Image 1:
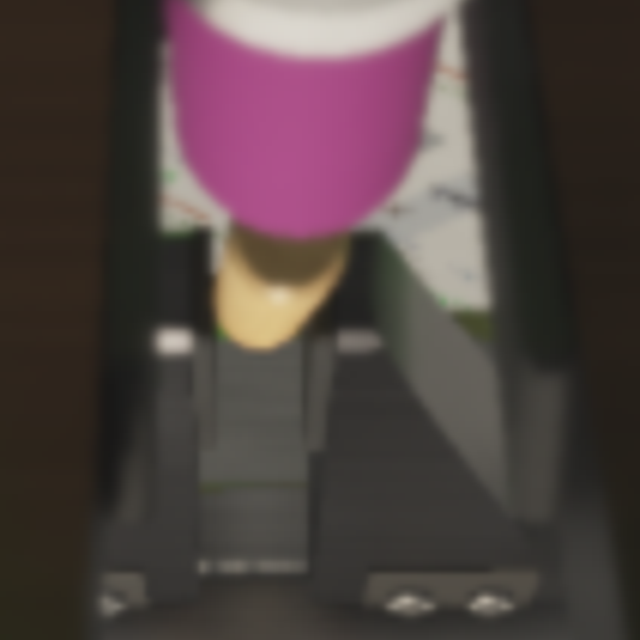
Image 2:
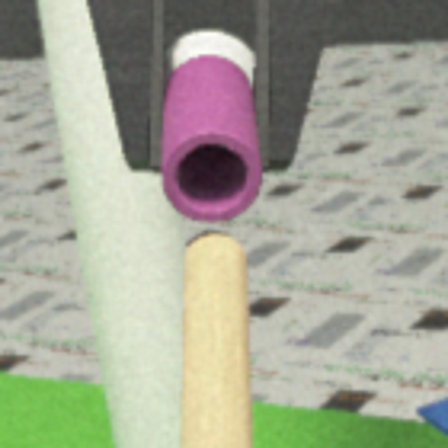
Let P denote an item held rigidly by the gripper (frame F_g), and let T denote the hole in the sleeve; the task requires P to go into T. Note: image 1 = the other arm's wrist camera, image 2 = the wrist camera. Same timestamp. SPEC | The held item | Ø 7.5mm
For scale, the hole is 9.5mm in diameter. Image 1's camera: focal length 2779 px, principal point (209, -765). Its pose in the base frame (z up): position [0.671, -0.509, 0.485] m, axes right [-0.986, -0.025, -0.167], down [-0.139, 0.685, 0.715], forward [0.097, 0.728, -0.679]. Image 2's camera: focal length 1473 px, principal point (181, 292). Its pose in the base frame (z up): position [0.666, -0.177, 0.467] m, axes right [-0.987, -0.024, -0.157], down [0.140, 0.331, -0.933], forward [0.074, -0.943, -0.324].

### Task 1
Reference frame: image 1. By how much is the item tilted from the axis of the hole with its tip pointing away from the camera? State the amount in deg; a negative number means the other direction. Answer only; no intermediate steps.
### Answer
-11
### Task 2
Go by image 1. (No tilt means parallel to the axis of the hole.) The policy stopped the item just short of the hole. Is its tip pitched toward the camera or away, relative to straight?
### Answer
Its tip is pitched toward the camera.
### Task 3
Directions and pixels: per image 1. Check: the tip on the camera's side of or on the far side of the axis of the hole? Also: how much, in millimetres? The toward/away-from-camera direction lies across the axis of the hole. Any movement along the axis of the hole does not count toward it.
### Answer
0.1 mm to the camera's side
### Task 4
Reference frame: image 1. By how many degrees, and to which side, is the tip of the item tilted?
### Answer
2° to the right
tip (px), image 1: (288, 235)
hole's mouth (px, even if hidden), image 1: (298, 107)
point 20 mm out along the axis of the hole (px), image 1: (289, 215)
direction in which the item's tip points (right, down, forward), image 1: [0.01, -0.40, -0.91]
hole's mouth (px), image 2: (211, 178)
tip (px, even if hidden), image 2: (215, 257)
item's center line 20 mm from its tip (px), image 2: (216, 368)
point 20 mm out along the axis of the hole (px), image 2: (214, 242)
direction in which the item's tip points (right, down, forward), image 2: [0.01, -0.63, 0.78]
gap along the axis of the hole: 24.1 mm
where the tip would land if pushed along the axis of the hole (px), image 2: (212, 177)
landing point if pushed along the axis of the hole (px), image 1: (298, 108)
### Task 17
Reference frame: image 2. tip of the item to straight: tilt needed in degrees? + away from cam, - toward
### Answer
+11°
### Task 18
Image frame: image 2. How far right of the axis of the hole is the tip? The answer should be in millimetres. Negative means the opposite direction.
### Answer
0.0
